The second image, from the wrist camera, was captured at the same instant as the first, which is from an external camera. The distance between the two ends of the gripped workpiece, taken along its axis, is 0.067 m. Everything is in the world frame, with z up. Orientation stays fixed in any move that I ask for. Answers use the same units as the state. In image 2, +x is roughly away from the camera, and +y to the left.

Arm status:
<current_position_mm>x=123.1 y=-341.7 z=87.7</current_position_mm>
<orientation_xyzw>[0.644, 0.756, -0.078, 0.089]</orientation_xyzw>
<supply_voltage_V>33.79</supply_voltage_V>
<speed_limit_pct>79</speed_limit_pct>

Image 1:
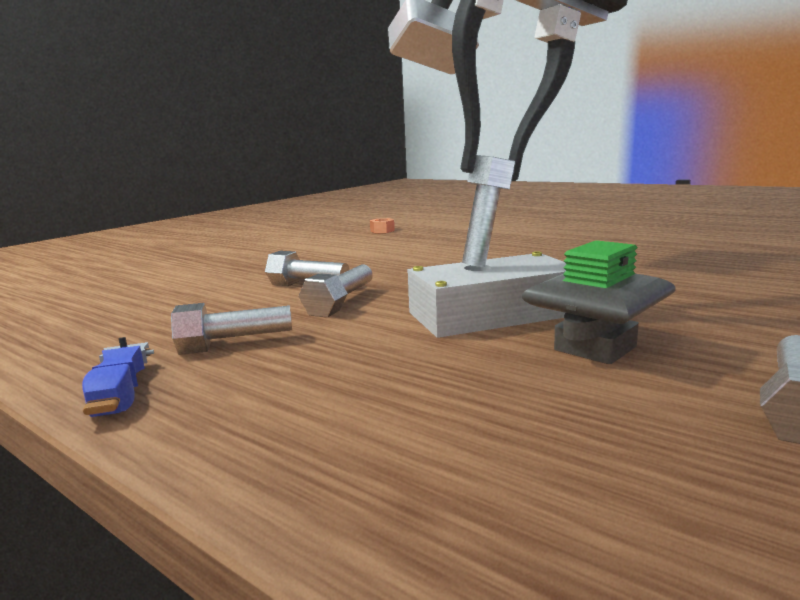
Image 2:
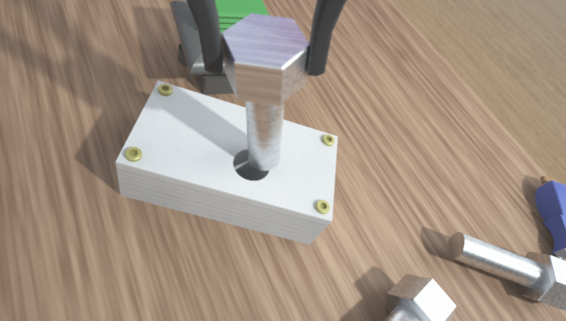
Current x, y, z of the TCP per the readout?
x=123.1 y=-341.7 z=87.7
